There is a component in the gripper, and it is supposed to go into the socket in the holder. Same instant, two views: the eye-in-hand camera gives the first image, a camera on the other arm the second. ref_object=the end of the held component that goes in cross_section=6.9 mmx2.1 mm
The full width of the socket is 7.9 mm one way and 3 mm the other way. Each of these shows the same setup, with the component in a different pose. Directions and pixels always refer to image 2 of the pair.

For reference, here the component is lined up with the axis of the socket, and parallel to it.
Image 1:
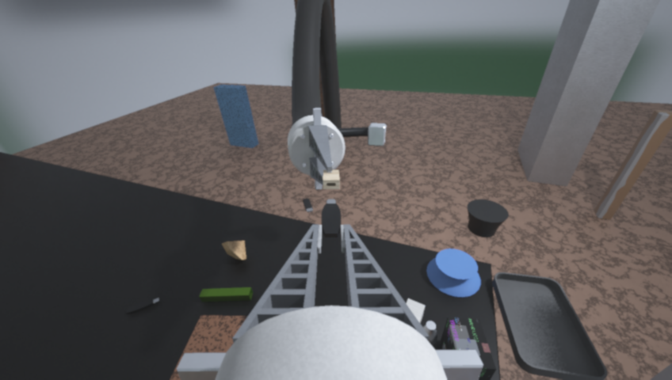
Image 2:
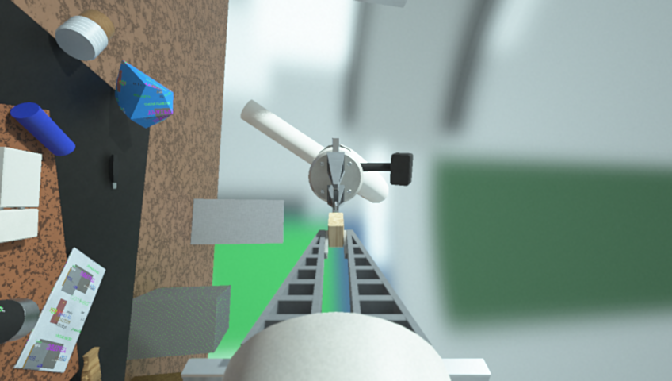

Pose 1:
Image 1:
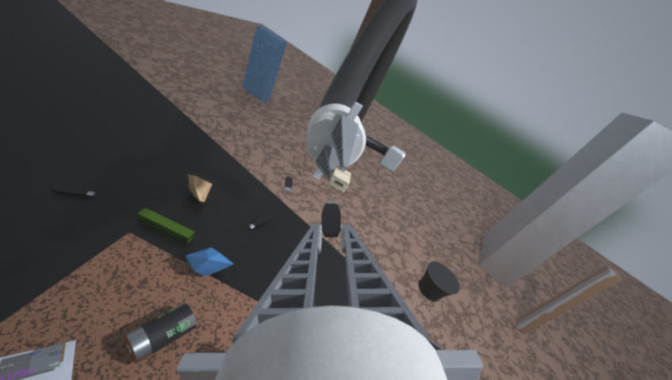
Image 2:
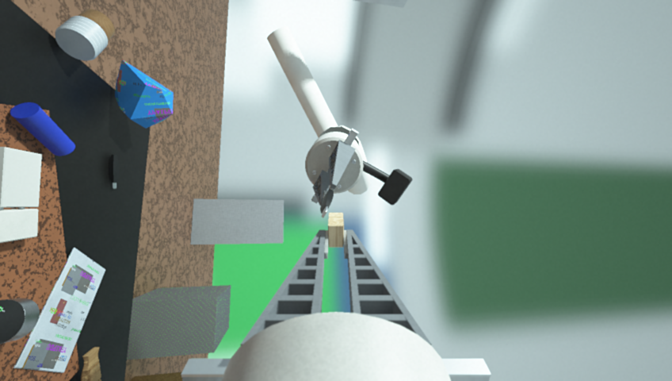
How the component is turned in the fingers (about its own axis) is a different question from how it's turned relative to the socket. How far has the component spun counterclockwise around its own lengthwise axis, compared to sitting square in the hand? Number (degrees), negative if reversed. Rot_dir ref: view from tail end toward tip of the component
0
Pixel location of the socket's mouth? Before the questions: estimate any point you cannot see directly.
(336,222)
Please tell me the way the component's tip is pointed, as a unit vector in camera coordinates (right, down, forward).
[-0.05, 0.35, -0.94]

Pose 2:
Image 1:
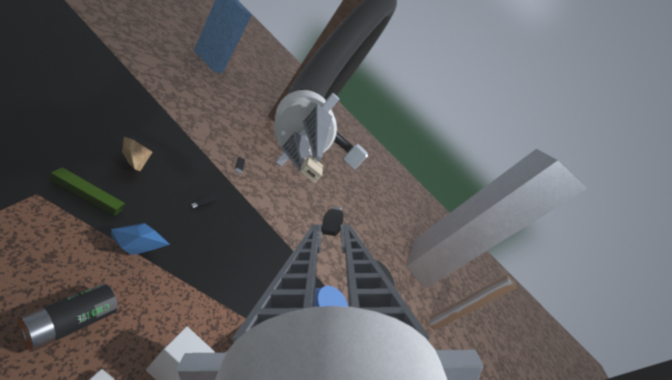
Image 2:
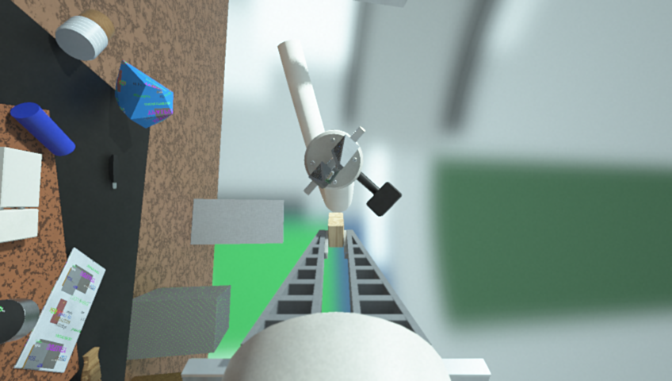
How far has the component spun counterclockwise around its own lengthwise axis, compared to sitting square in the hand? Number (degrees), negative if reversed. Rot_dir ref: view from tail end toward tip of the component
-7
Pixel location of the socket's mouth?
(336,222)
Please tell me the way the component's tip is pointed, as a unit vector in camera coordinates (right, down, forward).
[-0.04, 0.04, -1.00]

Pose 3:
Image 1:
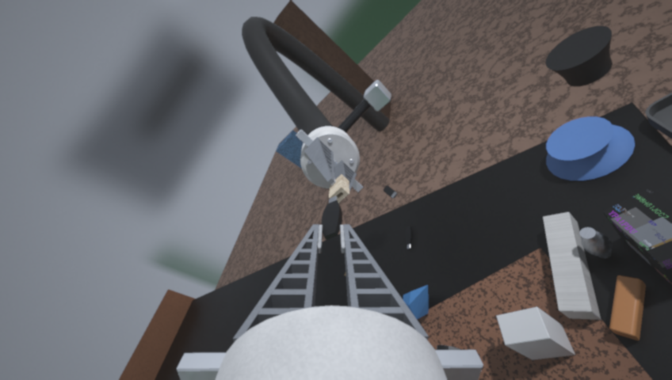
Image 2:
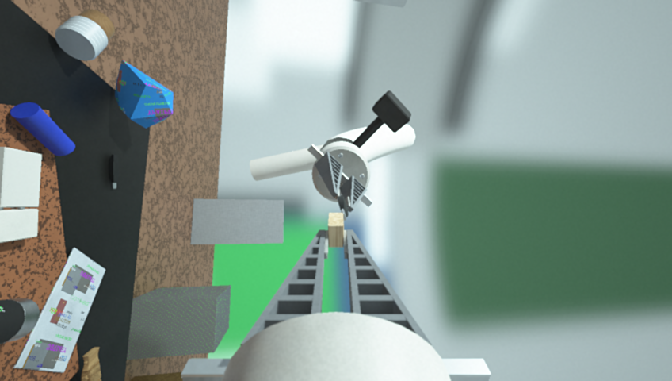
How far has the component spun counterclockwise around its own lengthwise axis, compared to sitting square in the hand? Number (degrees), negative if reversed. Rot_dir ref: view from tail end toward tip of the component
28
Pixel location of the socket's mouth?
(336,222)
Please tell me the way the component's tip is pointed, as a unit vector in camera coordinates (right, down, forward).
[0.00, 0.23, -0.97]

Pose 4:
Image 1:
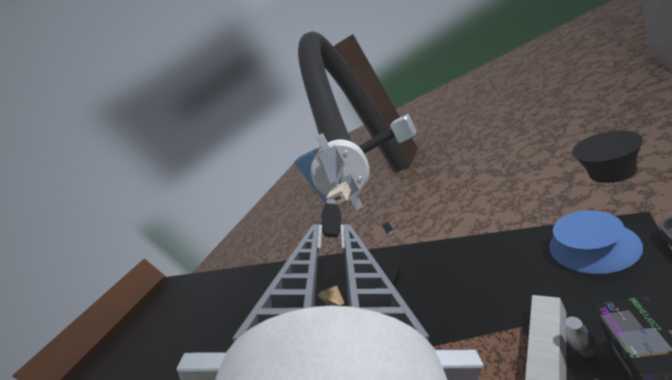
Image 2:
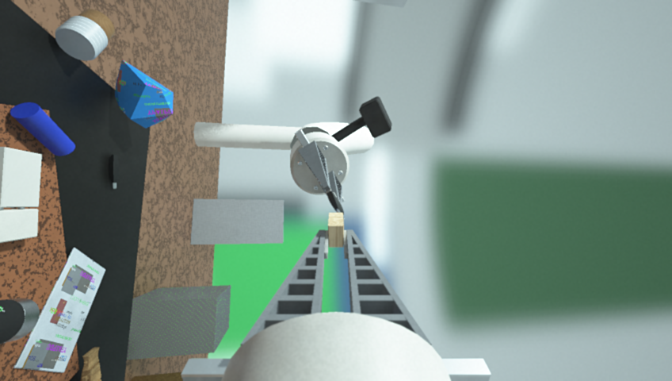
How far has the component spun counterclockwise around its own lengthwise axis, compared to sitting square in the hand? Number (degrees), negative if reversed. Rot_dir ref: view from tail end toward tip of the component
-5
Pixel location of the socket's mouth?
(336,222)
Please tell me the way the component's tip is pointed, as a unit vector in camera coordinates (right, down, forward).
[0.17, 0.35, -0.92]
